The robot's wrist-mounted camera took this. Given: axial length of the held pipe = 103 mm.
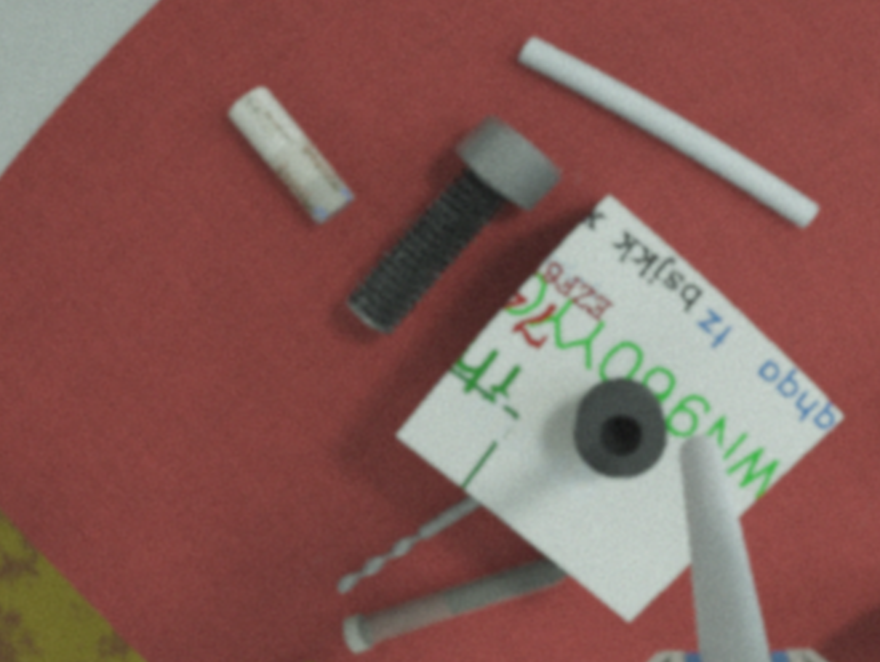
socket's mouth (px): (621, 435)
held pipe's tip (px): (699, 454)
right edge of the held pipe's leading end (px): (721, 455)
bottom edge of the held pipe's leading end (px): (698, 474)
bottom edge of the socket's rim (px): (621, 456)
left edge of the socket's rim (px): (599, 435)
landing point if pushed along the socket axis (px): (685, 412)

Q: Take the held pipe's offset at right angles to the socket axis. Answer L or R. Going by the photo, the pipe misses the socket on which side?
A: R

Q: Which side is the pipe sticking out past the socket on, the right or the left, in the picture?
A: right

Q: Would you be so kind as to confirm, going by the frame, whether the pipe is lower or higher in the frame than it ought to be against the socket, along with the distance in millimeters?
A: Higher, 6.2 mm

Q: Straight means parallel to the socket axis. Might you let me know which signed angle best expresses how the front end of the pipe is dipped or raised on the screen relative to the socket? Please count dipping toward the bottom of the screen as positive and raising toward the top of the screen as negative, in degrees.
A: -2.4°

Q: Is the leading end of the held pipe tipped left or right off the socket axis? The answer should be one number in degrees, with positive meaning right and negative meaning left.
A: 2.0
